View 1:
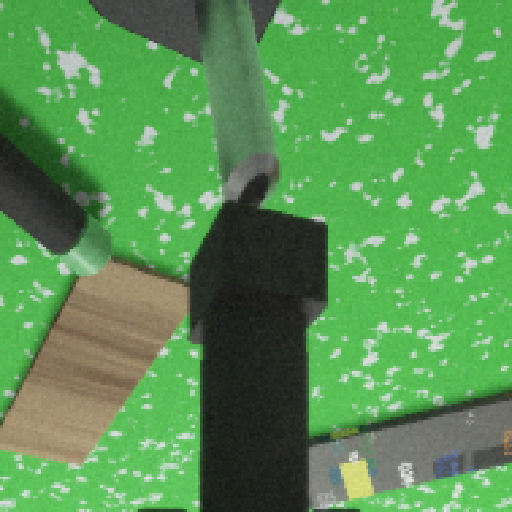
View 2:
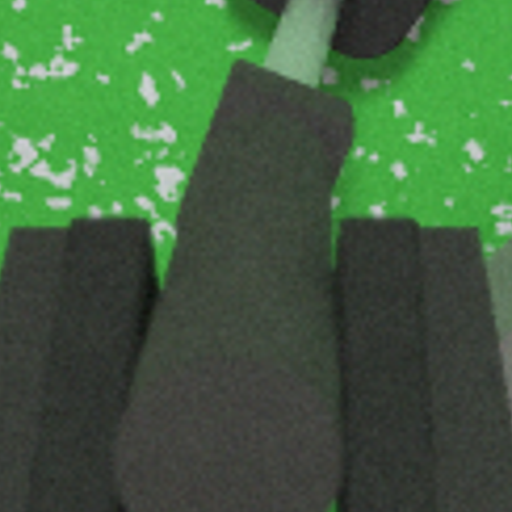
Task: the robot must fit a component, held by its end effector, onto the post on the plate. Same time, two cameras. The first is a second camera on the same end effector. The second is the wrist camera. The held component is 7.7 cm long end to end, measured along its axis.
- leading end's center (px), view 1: (255, 246)
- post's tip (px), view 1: (253, 194)
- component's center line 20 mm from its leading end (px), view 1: (254, 380)
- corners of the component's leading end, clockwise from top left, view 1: (224, 197), (330, 222), (280, 286), (187, 268)
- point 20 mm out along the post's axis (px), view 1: (271, 301)
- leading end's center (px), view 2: (266, 153)
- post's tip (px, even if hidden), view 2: (271, 129)
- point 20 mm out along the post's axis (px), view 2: (242, 216)
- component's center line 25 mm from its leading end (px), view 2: (258, 218)
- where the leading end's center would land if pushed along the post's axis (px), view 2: (277, 119)
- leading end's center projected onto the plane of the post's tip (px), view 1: (248, 203)

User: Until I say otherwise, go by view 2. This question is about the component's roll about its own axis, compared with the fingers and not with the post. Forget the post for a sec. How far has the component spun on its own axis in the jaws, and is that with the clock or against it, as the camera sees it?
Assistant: 22.0 degrees with the clock

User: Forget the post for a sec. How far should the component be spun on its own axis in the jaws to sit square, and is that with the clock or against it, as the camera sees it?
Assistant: 22.0 degrees against the clock

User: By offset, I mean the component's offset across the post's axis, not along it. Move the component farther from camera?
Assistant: Yes

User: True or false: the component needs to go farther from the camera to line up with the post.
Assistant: True

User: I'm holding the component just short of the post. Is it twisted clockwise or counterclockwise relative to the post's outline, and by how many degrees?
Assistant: Counterclockwise, 9.5 degrees.

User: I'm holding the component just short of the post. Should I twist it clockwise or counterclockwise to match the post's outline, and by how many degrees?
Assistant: Clockwise, 9.5 degrees.

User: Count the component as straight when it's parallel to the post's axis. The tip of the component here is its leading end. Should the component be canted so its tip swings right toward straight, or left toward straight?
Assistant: Right

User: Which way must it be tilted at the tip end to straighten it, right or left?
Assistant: right

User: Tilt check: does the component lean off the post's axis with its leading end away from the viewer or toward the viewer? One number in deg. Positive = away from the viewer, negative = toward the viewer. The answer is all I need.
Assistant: 16.8

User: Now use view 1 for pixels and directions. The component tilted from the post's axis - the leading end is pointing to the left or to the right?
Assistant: right

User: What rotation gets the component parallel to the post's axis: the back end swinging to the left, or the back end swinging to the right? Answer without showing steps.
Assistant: right

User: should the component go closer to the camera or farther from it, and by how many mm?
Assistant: closer to the camera, 1 mm

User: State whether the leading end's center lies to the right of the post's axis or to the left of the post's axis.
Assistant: left

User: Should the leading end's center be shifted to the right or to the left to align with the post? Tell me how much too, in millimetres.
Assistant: 1 mm right
